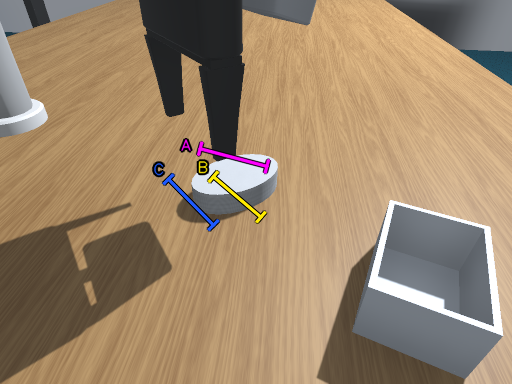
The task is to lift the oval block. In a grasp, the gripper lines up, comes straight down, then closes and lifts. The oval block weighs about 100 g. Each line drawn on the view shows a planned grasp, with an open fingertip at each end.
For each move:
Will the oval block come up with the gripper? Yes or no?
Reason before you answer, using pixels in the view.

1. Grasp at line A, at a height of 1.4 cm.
Open fingertips: (200, 148) and (266, 166)
Way in: a finger hits the oval block at (265, 162).
Answer: No
